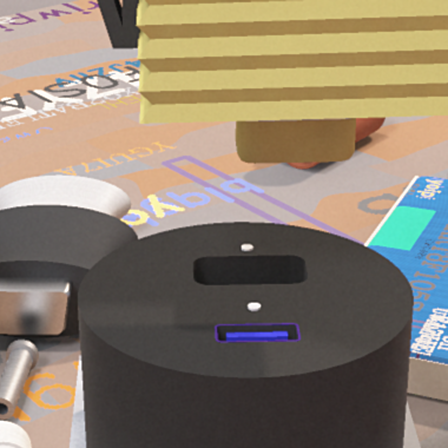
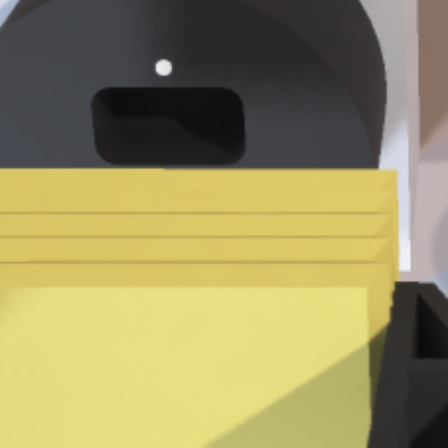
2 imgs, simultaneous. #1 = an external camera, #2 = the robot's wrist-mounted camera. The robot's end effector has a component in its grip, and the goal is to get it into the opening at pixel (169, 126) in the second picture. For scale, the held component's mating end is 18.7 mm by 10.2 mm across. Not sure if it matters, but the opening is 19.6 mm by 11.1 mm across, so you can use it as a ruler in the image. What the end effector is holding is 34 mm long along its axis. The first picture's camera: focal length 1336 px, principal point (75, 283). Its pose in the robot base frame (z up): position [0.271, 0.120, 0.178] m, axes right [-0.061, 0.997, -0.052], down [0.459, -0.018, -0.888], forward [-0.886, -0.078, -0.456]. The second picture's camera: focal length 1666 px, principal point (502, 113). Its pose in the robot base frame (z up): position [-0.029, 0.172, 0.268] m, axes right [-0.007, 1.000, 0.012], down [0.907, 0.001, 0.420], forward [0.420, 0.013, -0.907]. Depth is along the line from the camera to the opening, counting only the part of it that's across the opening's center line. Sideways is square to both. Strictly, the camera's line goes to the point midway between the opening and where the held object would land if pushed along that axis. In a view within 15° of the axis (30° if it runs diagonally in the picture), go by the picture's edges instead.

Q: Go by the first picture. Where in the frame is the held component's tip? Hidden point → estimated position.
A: (294, 151)
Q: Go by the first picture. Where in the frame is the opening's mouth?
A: (249, 269)
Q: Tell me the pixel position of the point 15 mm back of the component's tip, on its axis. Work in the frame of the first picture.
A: (296, 62)
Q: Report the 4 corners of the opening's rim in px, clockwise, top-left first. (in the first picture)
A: (192, 256), (303, 254), (309, 283), (193, 285)
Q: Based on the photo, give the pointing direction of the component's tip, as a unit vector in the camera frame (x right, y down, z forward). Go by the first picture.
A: [0.05, 0.89, 0.46]
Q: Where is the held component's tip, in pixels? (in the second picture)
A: (195, 241)
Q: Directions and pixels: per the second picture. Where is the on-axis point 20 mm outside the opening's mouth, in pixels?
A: (140, 199)
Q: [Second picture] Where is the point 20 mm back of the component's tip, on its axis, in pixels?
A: (166, 333)
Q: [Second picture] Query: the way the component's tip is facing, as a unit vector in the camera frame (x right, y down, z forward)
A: [-0.01, -0.42, 0.91]
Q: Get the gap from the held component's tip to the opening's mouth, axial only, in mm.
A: 23
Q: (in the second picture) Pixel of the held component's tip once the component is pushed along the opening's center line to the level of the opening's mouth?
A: (223, 153)
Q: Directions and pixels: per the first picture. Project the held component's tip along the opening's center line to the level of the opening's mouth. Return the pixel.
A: (290, 279)
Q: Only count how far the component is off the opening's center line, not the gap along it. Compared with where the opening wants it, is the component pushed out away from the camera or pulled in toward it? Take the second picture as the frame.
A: Pushed out
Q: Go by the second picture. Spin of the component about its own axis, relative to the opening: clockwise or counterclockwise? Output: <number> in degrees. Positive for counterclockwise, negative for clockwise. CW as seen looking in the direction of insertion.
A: 0
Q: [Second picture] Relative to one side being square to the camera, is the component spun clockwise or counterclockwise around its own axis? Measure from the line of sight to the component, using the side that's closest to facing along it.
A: Counterclockwise
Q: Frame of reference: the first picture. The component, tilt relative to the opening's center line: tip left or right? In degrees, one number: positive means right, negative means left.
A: 0
